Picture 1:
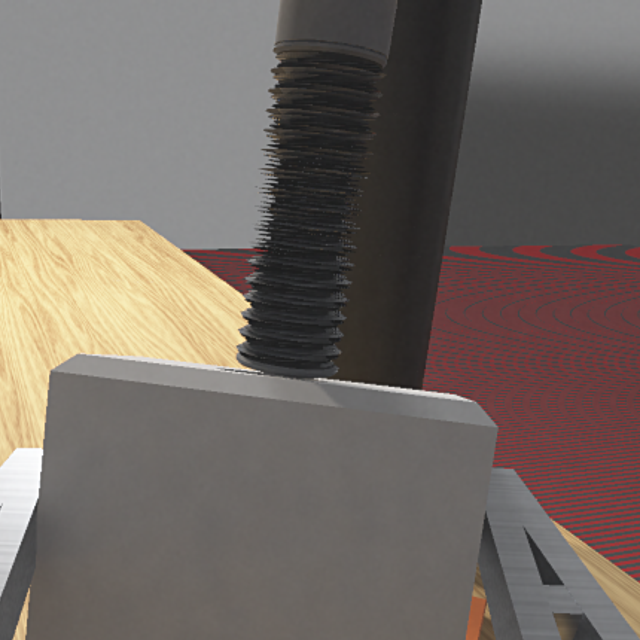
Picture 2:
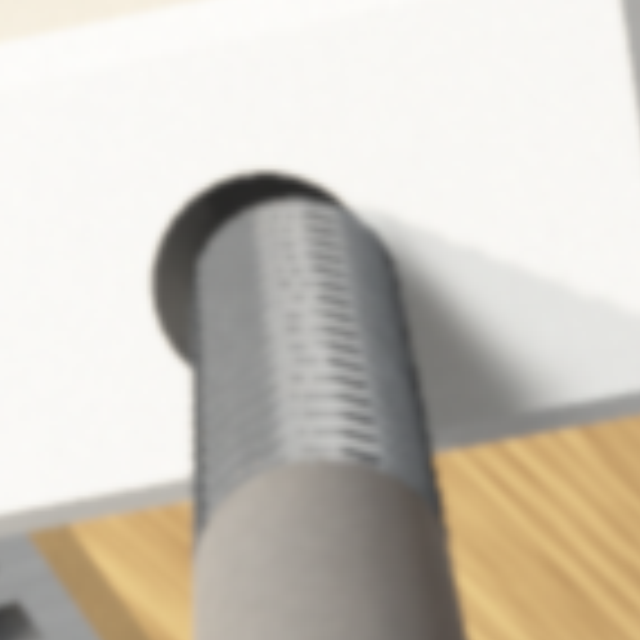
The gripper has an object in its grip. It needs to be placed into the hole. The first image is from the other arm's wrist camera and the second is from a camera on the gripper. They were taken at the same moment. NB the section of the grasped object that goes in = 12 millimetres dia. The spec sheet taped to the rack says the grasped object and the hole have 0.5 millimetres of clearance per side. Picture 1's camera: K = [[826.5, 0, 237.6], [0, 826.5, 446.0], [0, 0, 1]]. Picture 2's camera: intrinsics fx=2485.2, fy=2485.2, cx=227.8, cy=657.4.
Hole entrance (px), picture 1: [271, 374]
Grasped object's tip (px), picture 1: [285, 366]
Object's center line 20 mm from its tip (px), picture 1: [312, 183]
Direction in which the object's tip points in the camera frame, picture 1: [-0.12, 0.95, 0.29]
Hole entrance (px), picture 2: [265, 286]
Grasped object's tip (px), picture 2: [294, 295]
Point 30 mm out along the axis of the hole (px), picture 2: [234, 436]
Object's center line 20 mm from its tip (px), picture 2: [310, 452]
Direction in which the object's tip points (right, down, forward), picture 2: [-0.01, -0.51, 0.86]
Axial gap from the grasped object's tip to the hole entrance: 0.001 m
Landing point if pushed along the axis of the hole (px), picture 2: [295, 291]
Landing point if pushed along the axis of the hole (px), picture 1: [284, 376]
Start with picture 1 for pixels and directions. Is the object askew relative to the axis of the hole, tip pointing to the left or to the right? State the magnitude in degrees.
1° left
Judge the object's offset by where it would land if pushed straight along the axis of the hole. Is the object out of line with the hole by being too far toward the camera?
Yes
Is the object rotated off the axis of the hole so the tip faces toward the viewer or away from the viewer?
Away
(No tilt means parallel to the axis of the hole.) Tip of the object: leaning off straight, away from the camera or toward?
Away
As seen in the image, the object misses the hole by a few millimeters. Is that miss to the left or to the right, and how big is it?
To the right, 2 mm
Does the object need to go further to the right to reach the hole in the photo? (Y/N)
N
